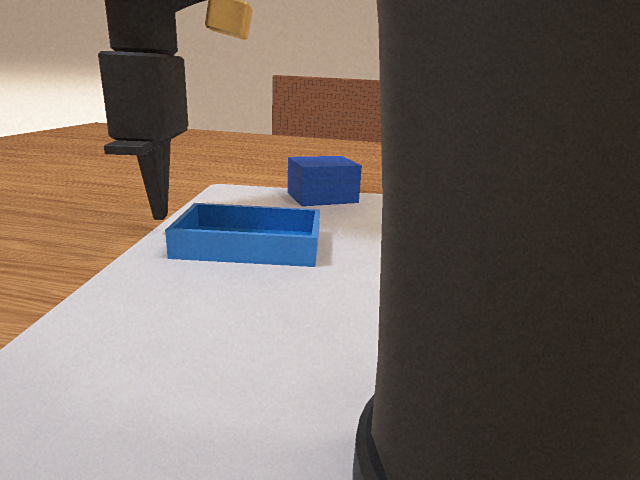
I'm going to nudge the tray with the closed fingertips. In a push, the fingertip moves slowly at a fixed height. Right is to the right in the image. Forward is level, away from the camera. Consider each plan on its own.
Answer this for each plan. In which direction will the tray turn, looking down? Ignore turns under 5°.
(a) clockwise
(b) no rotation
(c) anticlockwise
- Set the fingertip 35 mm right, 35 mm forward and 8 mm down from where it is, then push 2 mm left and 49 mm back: c
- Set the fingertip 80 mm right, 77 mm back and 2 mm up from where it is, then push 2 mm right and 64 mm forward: c
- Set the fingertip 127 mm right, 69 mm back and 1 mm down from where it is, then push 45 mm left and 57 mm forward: c
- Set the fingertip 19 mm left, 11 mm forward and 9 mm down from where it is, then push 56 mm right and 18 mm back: b
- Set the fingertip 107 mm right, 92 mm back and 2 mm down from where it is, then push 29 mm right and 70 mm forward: c
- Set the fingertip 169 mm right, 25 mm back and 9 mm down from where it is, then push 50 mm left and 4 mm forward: b
